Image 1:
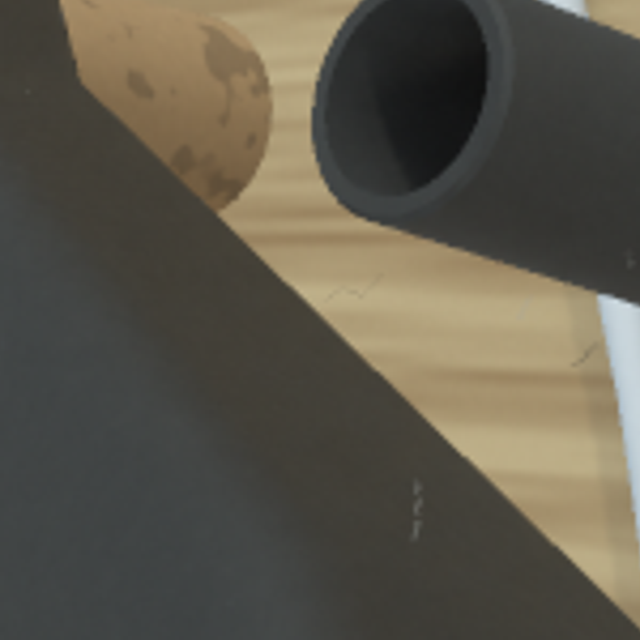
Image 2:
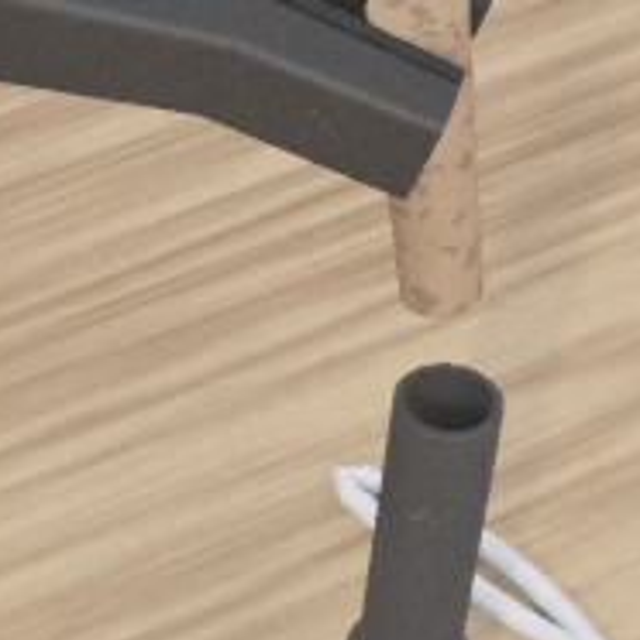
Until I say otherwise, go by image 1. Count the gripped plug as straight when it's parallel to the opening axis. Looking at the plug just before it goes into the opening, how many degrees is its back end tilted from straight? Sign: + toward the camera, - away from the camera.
+9°
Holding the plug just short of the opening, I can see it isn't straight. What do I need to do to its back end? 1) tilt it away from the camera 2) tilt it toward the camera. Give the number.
1
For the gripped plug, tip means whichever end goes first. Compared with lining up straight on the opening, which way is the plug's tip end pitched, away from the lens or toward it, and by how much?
Away from the lens, 9°
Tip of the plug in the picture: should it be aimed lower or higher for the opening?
lower
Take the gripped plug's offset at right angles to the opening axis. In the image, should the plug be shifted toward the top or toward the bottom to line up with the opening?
Toward the top
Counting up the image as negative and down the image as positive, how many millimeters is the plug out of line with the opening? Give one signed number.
+5.2 mm
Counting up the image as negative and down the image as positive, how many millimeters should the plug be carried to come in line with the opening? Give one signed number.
-5.2 mm
